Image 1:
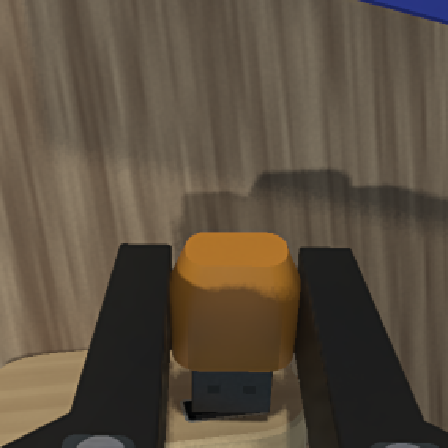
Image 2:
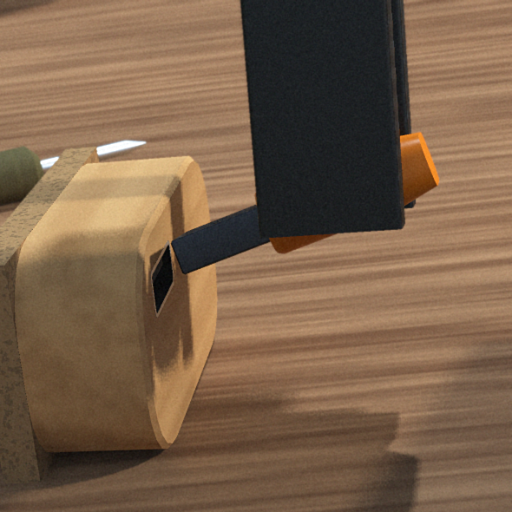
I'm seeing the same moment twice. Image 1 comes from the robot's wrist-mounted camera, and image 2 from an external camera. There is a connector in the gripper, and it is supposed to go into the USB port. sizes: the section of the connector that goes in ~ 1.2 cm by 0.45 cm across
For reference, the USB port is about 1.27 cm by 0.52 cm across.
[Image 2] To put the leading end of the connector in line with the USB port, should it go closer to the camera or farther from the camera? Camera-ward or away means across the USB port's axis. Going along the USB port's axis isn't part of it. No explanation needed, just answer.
Farther

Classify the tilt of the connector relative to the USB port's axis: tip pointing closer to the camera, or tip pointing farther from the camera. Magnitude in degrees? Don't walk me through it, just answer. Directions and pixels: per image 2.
1° farther

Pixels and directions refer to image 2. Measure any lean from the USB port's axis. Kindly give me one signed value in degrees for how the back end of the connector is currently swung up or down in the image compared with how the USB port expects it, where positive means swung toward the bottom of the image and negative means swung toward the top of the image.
-17°

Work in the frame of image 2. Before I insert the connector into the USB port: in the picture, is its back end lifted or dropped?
Lifted

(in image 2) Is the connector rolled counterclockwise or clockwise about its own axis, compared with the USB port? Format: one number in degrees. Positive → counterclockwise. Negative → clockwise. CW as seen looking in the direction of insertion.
-12

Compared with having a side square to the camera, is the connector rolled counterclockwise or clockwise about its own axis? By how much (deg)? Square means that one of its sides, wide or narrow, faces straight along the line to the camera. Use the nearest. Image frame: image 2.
3° counterclockwise
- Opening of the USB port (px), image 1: (224, 407)
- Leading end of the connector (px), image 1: (230, 401)
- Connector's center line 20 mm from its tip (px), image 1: (233, 313)
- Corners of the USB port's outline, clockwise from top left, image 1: (182, 401), (258, 393), (266, 412), (188, 420)
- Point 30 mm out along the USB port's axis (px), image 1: (229, 237)
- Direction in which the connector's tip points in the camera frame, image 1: [0.01, 0.76, 0.64]
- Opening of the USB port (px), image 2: (162, 278)
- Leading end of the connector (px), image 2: (184, 253)
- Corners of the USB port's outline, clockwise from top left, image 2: (168, 243), (173, 279), (156, 314), (151, 276)
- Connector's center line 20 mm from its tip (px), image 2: (332, 195)
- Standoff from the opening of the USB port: 3.3 mm
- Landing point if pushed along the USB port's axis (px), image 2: (159, 254)
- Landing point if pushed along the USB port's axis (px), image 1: (229, 419)
